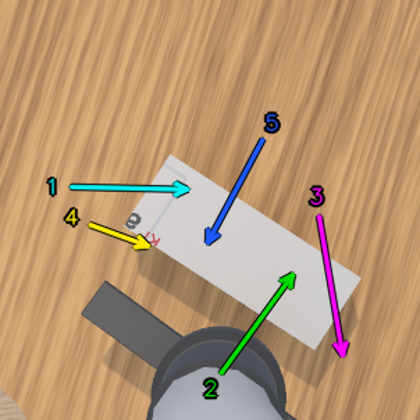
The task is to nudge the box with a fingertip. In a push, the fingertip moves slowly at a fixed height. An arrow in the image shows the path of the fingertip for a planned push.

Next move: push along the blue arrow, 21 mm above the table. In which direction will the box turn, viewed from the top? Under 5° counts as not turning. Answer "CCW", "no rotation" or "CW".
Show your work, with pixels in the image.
The push goes from [262, 139] to [208, 242].
In the image, it goes mostly down.
The center of mass is at [242, 252].
The push's line passes left of the center of mass.
Pushing down, left of the center of mass, turns it counterclockwise.
Answer: CCW
